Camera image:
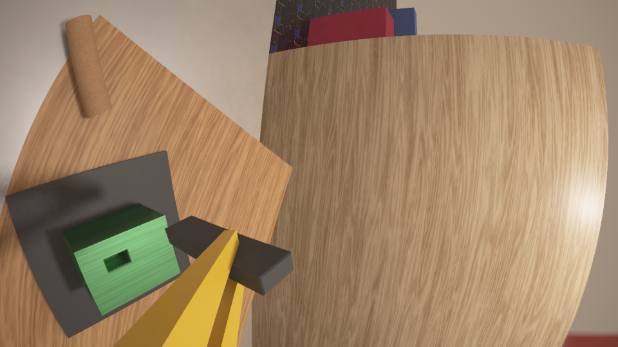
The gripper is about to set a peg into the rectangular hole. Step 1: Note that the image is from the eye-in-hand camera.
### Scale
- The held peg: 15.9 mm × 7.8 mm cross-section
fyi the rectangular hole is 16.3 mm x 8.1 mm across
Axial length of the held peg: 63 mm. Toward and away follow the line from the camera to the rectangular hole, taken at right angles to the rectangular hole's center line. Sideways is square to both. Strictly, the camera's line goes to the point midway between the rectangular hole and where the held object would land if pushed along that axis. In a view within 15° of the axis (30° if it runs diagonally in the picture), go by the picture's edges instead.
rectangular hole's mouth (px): [117, 261]
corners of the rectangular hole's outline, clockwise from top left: [104, 260], [127, 250], [131, 261], [108, 272]
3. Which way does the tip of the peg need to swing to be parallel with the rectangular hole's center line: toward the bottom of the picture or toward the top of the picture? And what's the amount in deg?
2 deg down
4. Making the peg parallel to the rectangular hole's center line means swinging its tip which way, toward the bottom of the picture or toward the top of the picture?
down
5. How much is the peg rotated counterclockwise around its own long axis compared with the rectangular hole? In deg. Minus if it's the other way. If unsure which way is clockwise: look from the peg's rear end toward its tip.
4
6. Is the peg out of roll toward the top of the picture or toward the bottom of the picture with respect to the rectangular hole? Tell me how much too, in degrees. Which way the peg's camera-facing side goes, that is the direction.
4 deg down
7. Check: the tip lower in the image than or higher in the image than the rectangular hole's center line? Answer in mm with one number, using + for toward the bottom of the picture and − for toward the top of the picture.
-34.5
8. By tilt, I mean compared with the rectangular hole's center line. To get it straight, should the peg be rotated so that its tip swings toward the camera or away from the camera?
Toward the camera
